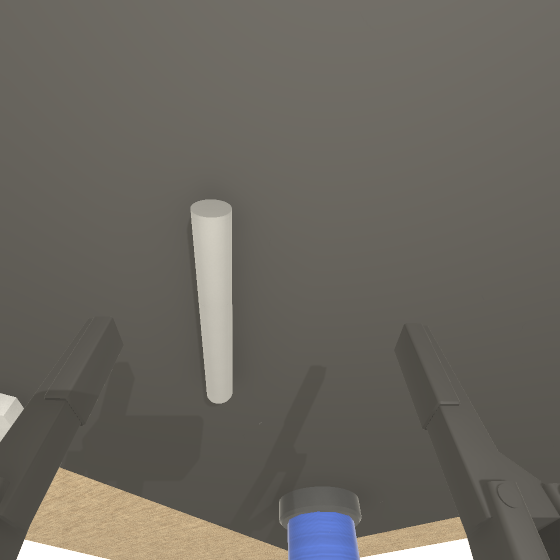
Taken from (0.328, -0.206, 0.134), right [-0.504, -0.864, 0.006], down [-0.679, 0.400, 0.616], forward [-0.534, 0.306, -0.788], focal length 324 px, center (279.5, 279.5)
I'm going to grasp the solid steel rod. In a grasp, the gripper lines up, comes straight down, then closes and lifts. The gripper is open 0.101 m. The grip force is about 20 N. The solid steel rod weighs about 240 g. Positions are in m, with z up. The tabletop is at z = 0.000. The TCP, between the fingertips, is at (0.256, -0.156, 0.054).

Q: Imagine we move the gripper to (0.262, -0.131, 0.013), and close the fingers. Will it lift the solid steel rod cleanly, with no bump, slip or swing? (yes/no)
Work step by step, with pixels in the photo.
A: Open fingertips: (105, 277) and (318, 282)
Their height above the table: 0.013 m
Way in: clear.
The fingers overlap it by 0.004 m from their tips.
They meet a corner or a slope.
That's too steep for friction to hold.
Answer: no
